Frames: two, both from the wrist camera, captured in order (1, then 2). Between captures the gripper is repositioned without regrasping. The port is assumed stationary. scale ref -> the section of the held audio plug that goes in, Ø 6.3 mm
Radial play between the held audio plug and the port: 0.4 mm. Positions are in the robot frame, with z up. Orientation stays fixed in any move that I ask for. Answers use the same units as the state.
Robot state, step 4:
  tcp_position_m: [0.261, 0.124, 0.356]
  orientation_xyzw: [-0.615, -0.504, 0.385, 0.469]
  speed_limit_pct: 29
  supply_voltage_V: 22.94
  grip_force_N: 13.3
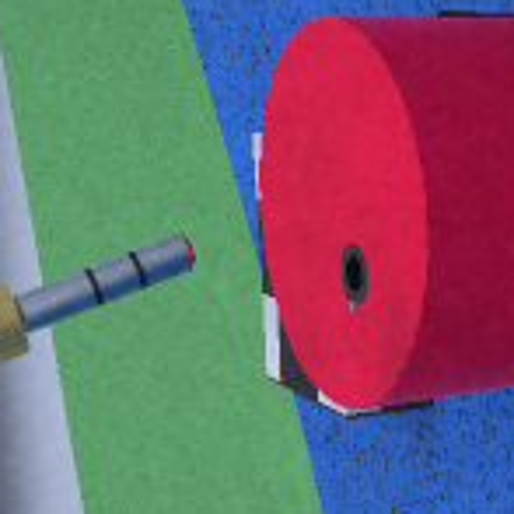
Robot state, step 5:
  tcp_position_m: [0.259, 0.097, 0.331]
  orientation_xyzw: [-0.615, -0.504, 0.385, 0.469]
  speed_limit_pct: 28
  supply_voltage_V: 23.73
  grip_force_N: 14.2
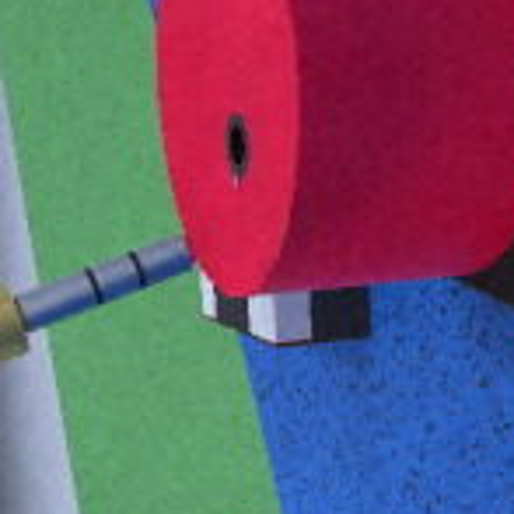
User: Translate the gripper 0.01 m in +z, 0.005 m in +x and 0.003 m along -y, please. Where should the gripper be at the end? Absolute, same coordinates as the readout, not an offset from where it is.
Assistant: [0.264, 0.094, 0.341]
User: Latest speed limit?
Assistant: 28%
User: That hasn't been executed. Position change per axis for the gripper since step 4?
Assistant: [-0.002, -0.027, -0.025]
